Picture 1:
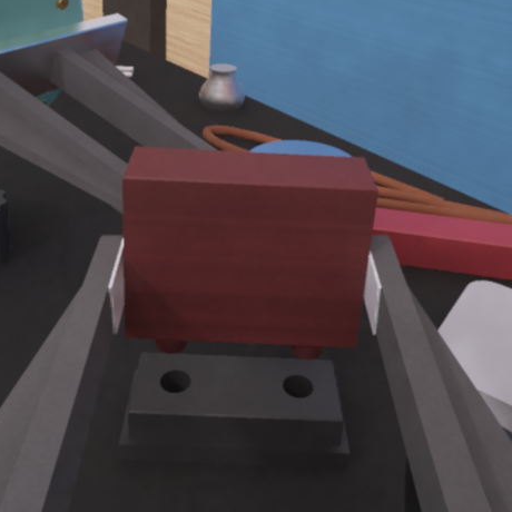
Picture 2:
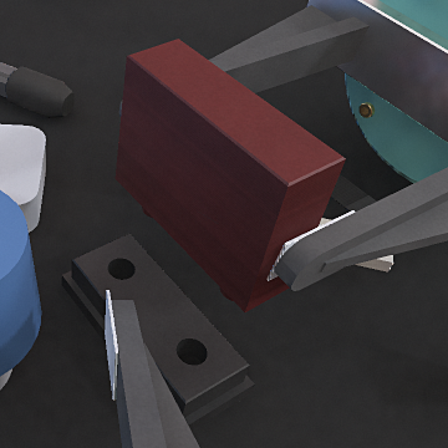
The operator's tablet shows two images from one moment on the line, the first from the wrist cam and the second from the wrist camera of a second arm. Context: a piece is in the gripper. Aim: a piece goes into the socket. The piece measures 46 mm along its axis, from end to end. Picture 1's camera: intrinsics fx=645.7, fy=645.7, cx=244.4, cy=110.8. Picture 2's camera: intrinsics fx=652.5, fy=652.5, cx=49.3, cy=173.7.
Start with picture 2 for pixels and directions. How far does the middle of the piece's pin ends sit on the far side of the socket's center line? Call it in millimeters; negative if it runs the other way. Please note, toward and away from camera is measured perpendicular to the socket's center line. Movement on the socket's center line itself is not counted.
6
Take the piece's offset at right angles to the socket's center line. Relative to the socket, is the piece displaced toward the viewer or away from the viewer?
Away from the viewer
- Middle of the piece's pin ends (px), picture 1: x=239, y=347
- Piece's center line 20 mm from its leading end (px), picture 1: x=243, y=273
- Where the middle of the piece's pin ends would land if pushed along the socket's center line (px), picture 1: x=235, y=412
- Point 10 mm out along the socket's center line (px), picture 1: x=238, y=352
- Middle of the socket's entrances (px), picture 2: x=154, y=307
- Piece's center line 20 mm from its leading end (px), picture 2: x=205, y=191
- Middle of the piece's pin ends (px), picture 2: x=192, y=248
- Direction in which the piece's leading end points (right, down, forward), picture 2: [0.00, 0.74, 0.68]
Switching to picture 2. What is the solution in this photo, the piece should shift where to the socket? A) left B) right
A
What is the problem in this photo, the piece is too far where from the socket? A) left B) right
B
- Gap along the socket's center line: 19 mm
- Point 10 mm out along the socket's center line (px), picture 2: x=158, y=284
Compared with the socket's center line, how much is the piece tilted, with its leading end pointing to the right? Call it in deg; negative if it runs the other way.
0
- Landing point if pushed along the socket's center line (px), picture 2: x=182, y=294
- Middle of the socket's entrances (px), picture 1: x=236, y=383
